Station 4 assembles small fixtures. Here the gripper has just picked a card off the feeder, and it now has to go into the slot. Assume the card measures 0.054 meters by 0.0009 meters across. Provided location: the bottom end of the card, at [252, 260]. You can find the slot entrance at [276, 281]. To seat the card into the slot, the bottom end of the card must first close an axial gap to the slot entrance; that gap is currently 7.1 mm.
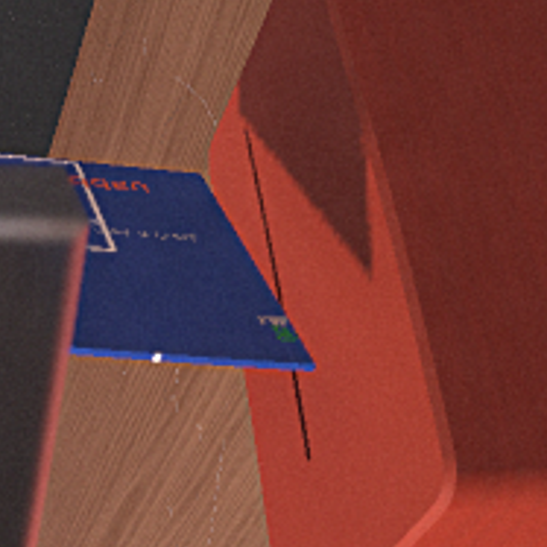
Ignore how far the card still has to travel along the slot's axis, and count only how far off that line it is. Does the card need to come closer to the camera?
No.

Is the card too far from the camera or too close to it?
Too close to the camera, by 9 mm.

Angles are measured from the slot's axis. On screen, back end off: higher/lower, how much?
Higher, 2.5°

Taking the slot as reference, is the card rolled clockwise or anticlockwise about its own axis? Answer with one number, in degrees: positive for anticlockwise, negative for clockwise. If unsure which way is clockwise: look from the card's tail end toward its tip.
28.4

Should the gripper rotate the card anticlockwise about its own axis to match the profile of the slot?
no
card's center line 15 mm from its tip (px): [142, 251]
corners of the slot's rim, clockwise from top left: [247, 128], [309, 450], [306, 455], [244, 134]
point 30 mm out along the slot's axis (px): [63, 272]
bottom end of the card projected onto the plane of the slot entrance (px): [302, 262]
